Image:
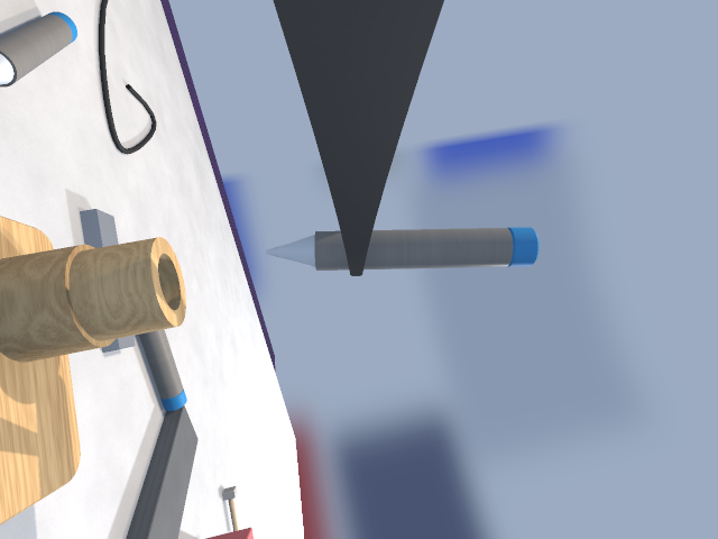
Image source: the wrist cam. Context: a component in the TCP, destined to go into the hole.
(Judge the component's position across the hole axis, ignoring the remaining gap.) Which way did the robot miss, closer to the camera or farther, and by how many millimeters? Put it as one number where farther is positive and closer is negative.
+9.3 mm
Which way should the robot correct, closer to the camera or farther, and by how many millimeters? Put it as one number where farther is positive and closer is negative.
-9.3 mm
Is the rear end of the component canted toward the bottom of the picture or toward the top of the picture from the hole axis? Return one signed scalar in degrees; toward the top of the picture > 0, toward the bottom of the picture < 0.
-9.3
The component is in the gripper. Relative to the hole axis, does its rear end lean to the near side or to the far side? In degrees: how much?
5.7° to the near side
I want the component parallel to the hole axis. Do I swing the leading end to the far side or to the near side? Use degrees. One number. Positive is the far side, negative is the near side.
-5.7
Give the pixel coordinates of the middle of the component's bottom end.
(266, 252)
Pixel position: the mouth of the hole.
(170, 281)
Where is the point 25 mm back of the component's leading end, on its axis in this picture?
(330, 250)
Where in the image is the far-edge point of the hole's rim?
(178, 279)
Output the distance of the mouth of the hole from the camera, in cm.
16.6 cm
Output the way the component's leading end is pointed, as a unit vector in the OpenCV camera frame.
[-1.00, 0.02, -0.01]
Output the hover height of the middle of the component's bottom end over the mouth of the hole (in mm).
34.6
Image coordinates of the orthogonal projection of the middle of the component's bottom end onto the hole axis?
(266, 263)
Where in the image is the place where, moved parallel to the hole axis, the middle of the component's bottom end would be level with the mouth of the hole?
(175, 268)
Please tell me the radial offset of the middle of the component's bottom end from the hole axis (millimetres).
10.2
